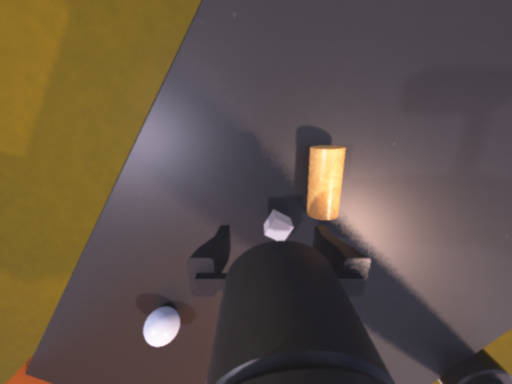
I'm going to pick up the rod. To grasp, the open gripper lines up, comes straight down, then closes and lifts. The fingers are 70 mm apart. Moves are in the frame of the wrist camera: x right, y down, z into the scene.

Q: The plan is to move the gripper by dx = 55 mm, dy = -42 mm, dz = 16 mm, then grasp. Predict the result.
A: The fingers miss it, and close on air.

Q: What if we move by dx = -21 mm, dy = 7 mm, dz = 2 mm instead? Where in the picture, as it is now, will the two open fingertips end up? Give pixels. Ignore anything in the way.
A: (205, 245) and (288, 245)

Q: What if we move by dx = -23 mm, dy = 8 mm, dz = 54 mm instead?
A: (215, 233) and (279, 234)

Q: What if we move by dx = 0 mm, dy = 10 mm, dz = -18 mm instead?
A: (227, 256) and (320, 256)

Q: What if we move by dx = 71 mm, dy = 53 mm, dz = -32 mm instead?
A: (329, 326) and (431, 325)

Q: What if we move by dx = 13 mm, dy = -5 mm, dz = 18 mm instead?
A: (247, 227) and (322, 227)

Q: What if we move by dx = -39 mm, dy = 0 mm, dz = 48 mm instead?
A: (199, 227) and (264, 227)

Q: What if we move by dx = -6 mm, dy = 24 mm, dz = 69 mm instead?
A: (232, 244) and (291, 244)

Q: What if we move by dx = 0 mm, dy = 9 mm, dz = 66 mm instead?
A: (237, 233) and (297, 233)
